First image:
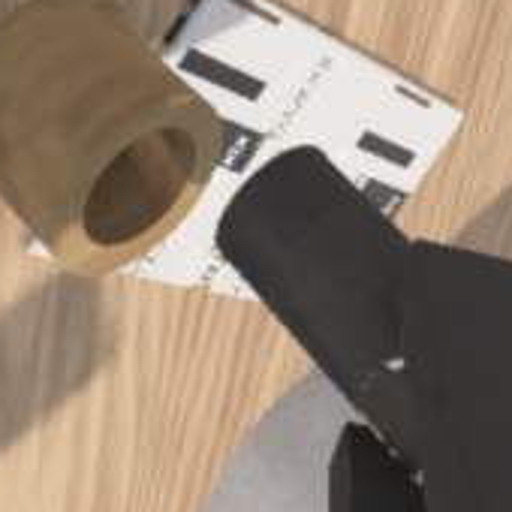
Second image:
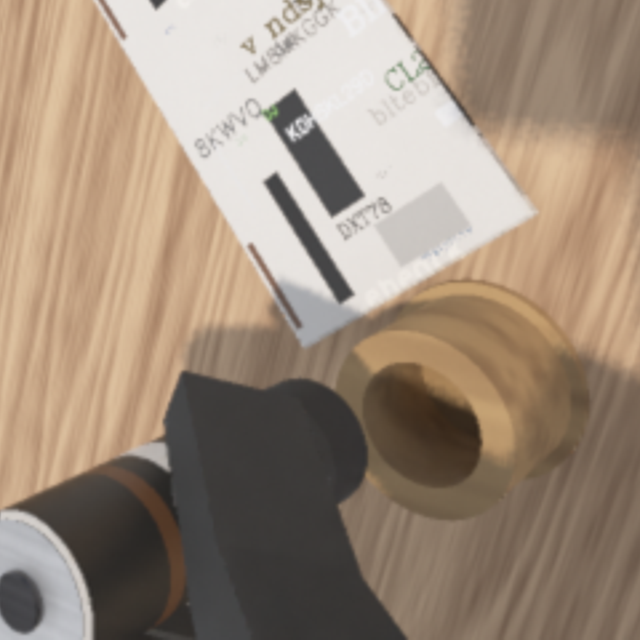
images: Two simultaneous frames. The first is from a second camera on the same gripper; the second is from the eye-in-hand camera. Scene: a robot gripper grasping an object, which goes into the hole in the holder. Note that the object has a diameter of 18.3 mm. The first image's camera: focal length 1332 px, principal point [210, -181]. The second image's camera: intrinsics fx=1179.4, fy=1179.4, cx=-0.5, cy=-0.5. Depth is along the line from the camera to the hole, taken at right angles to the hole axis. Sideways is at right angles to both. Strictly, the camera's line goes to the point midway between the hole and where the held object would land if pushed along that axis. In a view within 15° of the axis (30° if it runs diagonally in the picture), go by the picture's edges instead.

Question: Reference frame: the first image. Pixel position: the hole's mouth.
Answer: [141, 187]
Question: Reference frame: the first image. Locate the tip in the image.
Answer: [268, 198]
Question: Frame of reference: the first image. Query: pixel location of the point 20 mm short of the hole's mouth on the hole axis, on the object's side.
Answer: [240, 286]
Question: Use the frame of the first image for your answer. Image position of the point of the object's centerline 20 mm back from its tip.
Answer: [375, 313]
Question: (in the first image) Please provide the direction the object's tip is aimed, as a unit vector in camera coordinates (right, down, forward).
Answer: [-0.61, -0.52, 0.60]
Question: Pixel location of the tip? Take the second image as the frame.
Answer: [311, 440]
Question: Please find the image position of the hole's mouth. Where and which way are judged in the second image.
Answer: [420, 424]
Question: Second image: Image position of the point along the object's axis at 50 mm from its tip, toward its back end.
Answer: [107, 552]
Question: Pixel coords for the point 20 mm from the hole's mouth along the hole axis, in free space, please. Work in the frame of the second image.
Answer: [354, 472]
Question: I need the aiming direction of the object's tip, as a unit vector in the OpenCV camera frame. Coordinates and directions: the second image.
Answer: [0.67, 0.01, 0.74]
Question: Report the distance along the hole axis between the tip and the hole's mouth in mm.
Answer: 13.2 mm
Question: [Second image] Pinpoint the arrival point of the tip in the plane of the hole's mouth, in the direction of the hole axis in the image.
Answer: [354, 411]
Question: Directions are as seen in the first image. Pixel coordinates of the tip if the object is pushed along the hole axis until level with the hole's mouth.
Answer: [203, 138]
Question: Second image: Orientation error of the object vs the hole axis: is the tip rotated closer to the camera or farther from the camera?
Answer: Farther
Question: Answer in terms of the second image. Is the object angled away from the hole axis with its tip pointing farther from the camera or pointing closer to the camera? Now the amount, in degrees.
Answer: Farther, 5°
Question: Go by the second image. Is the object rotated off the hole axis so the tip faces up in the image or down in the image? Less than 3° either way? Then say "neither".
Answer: neither
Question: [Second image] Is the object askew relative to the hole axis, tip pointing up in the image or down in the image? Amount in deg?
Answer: Down, 2°
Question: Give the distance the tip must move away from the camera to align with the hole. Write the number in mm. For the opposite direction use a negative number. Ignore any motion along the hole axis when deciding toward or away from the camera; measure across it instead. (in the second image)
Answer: -8.5
